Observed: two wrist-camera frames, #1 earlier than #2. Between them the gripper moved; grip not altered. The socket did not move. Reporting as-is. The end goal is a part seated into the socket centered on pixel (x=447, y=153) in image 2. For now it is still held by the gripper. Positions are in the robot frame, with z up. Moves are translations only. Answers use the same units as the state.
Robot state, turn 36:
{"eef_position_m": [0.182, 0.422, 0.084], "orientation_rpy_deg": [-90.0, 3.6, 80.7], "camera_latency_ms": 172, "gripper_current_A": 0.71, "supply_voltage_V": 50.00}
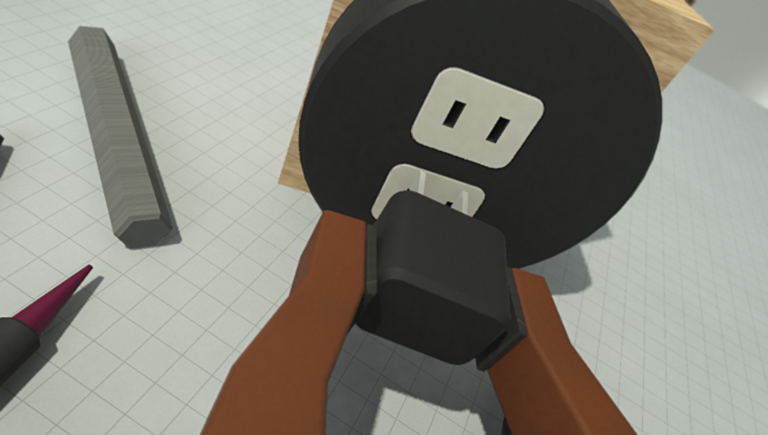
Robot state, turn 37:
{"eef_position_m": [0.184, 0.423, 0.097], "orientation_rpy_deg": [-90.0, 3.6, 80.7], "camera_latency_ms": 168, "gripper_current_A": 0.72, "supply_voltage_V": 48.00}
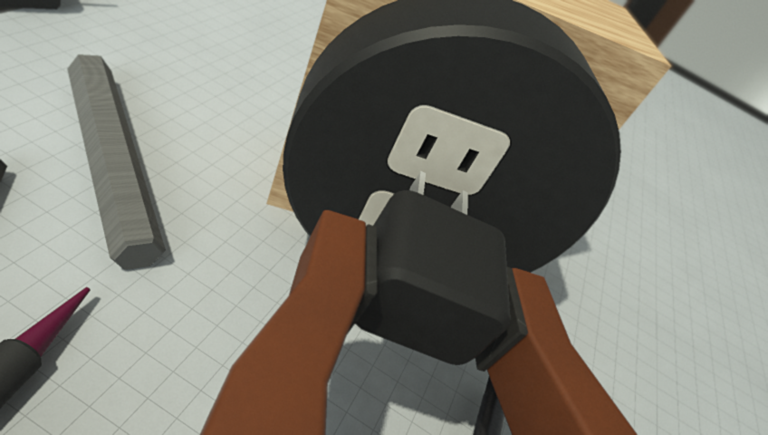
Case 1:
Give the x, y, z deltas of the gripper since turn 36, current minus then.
[0.002, 0.001, 0.013]
